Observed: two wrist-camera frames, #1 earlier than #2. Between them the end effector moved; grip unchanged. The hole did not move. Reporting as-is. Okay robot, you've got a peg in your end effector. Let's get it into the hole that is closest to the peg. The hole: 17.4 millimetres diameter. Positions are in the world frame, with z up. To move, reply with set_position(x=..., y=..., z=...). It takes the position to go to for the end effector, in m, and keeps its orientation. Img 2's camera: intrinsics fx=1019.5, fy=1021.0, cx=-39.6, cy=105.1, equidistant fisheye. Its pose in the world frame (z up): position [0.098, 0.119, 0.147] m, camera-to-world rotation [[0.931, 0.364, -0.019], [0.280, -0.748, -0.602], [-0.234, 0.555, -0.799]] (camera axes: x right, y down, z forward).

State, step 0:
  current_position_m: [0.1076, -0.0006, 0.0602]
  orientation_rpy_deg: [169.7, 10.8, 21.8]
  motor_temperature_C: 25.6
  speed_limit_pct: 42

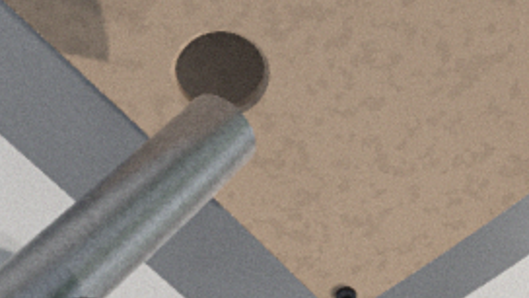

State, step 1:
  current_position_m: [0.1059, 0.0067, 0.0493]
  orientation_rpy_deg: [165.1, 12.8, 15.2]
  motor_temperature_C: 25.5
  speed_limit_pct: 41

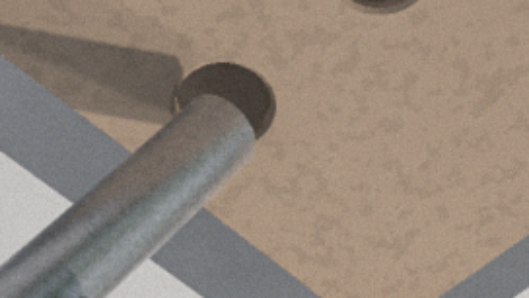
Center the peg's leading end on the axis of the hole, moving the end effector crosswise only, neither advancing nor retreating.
set_position(x=0.1057, y=0.0072, z=0.0493)
